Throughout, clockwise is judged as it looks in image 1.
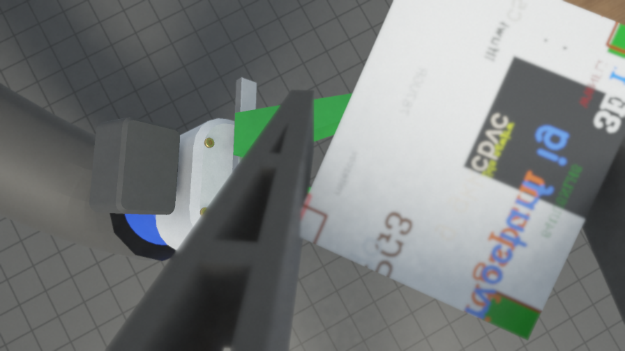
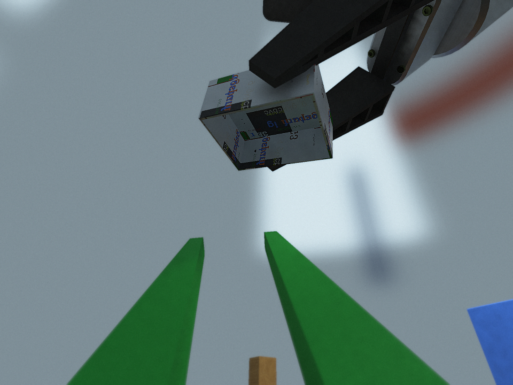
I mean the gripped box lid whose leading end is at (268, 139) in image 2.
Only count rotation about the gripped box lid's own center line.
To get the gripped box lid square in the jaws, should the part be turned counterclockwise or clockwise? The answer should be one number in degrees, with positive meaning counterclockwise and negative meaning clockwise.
+20
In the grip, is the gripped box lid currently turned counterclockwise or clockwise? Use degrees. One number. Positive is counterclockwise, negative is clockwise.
-20
